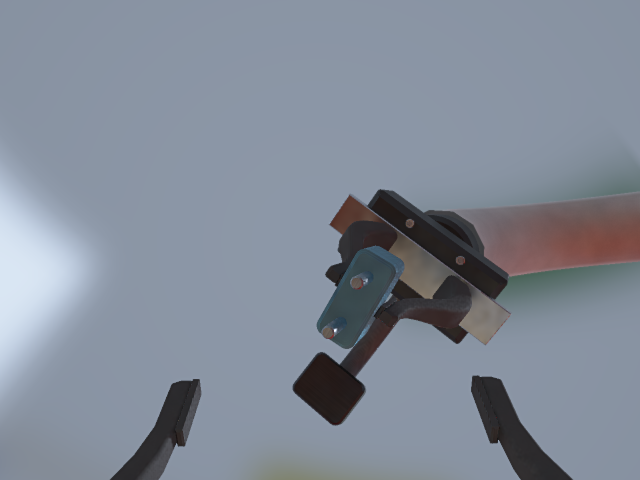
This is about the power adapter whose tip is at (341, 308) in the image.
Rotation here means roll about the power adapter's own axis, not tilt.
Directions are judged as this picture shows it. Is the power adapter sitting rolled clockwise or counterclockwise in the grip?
Counterclockwise
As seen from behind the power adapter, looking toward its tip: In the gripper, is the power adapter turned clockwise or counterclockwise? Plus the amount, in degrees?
Clockwise, 6 deg
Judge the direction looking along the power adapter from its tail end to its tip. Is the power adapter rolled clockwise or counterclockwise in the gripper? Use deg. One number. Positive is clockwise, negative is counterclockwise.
+6
